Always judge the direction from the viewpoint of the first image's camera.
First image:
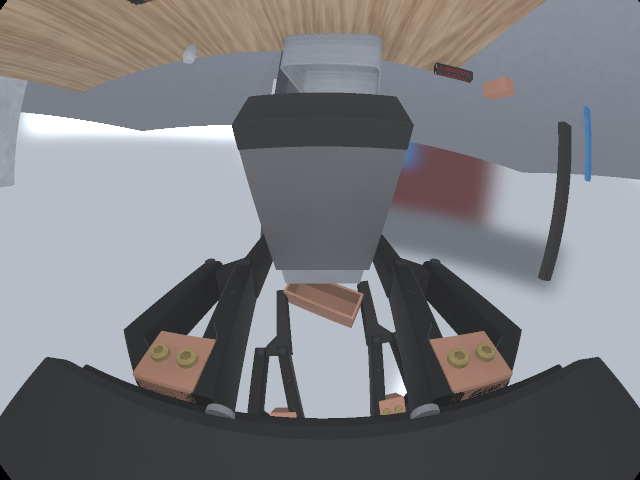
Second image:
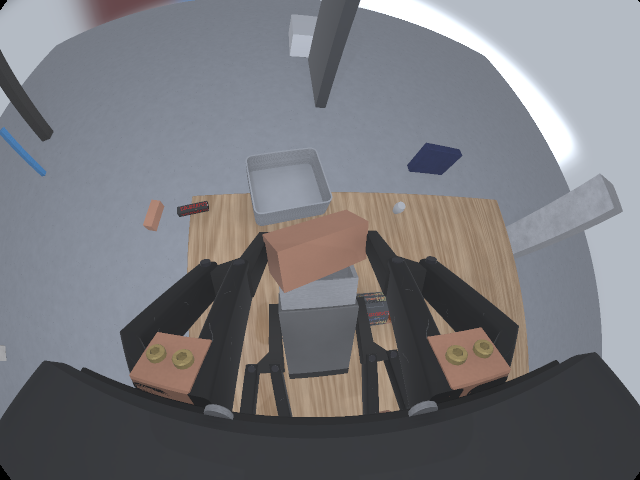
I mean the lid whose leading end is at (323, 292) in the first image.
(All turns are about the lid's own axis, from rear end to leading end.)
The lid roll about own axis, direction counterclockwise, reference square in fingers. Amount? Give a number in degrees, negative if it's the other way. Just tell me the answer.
-31
